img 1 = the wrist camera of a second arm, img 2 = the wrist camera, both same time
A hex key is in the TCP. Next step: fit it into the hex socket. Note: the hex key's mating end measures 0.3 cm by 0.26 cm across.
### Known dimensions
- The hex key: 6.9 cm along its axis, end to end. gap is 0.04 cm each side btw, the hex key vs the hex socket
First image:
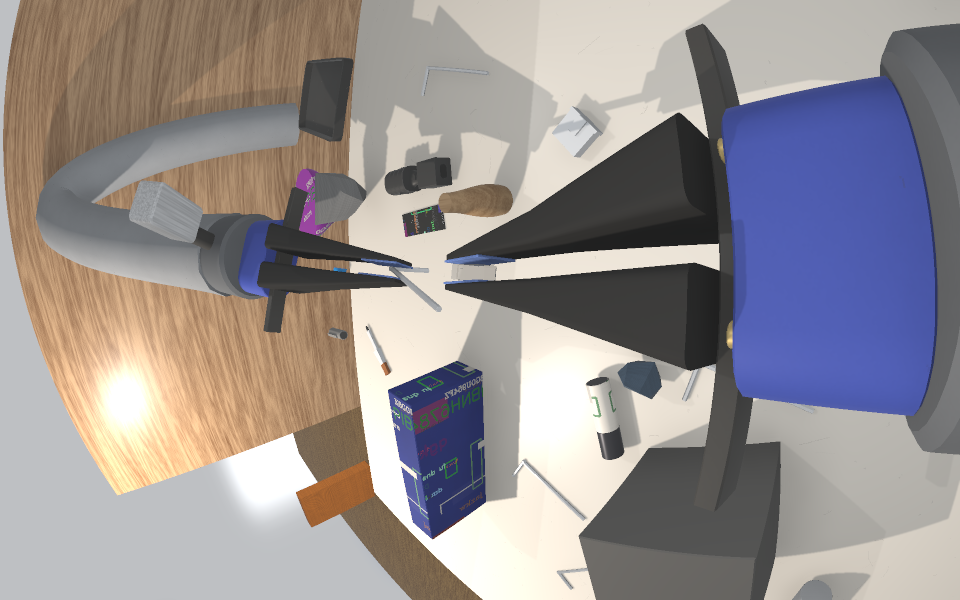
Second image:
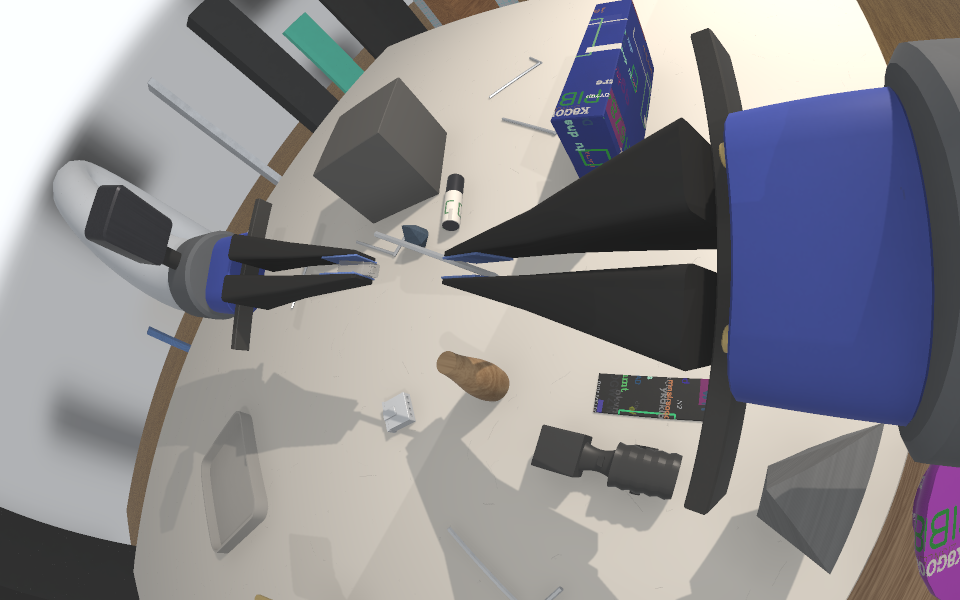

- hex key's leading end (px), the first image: [439, 309]
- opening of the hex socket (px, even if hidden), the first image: [458, 271]
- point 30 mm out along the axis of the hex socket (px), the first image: [429, 270]
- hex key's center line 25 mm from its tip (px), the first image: [418, 291]
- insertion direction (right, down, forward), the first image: [0.54, 0.10, -0.83]
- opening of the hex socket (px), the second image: [374, 270]
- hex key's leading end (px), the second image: [375, 233]
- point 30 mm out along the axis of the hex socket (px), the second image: [424, 274]
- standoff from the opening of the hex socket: 1.7 mm
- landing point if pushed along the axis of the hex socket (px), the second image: [372, 233]
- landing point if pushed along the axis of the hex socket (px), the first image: [441, 310]
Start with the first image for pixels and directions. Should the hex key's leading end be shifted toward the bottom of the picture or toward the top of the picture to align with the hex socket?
up
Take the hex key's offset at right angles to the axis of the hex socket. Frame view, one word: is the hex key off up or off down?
down
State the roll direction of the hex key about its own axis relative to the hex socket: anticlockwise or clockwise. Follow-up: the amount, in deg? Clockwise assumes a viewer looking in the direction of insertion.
Unclear from this view: probably between 22° clockwise and 17° anticlockwise. I'd look again from closer, or from another side.
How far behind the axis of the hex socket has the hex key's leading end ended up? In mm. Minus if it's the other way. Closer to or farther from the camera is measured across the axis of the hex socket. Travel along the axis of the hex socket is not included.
-5.8
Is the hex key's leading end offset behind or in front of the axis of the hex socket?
in front
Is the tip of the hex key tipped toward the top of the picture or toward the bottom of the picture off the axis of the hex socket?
down
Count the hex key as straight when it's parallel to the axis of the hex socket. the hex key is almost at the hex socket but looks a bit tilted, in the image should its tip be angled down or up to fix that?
its tip should be angled up.
